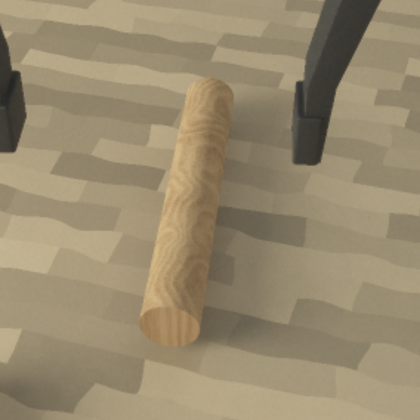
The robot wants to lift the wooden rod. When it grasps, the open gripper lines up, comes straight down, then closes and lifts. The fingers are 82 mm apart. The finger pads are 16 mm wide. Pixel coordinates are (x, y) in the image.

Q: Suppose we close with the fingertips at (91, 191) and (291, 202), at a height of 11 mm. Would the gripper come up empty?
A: No
